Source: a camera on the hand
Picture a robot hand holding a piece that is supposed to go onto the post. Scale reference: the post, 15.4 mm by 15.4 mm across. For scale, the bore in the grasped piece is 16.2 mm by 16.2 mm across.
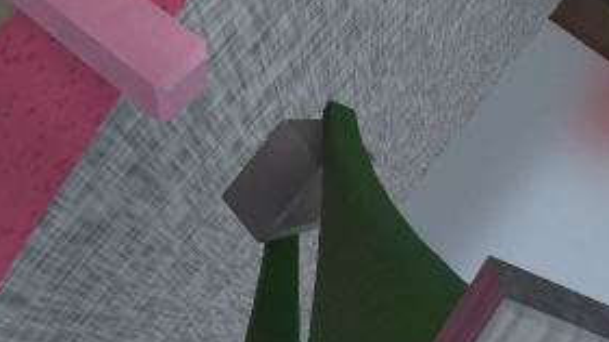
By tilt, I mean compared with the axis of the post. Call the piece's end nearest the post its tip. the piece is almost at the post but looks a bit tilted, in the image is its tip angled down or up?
its tip is angled up.

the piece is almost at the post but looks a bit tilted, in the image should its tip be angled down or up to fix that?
its tip should be angled down.

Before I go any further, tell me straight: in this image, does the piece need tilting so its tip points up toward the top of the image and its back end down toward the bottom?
No

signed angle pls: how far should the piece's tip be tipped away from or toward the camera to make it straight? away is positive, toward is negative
-6°

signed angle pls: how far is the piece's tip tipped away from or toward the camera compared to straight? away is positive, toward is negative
+6°

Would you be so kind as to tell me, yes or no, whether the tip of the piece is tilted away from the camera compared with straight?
Yes
